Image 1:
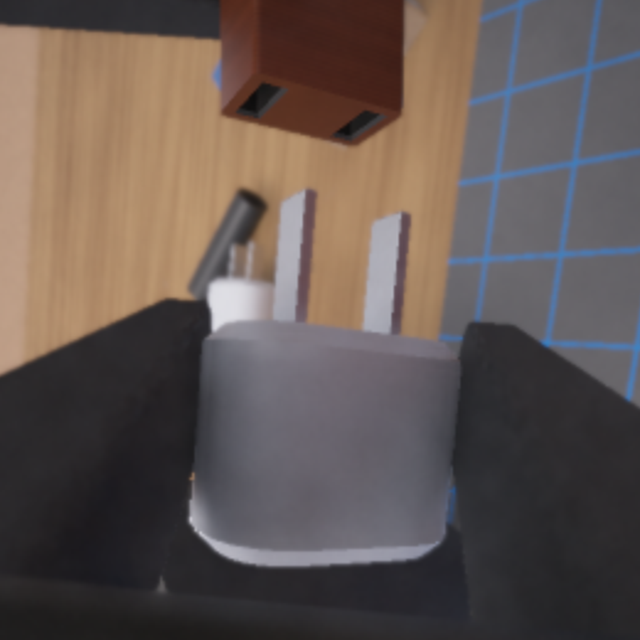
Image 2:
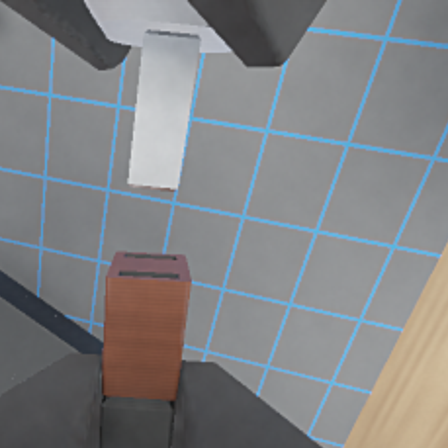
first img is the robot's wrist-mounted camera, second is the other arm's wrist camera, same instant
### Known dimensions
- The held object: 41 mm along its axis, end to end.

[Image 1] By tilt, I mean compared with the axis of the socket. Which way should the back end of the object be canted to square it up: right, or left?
It should be canted right.

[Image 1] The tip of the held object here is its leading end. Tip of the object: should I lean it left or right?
Left.

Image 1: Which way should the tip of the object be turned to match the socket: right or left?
Left

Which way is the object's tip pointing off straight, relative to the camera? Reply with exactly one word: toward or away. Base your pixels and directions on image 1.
toward

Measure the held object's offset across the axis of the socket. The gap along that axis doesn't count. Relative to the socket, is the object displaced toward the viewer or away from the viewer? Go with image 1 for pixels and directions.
Away from the viewer

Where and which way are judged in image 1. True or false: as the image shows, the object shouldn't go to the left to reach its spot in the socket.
False
